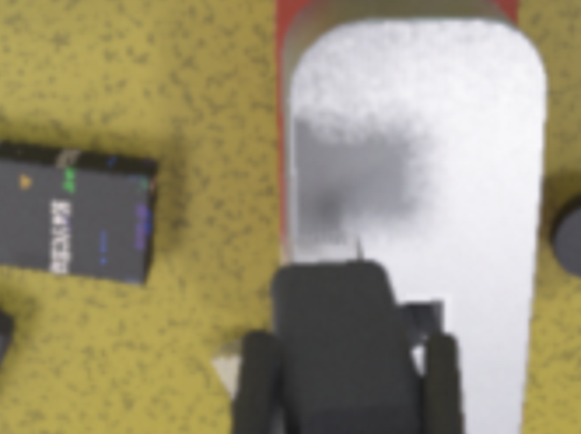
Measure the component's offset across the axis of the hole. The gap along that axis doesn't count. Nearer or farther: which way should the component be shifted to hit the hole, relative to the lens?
Farther
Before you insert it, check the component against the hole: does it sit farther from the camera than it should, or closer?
Closer
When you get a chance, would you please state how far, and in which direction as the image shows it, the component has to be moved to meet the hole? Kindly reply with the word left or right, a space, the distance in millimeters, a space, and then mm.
right 11 mm
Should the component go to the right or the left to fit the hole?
It should go to the right.
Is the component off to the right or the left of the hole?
It's off to the left.
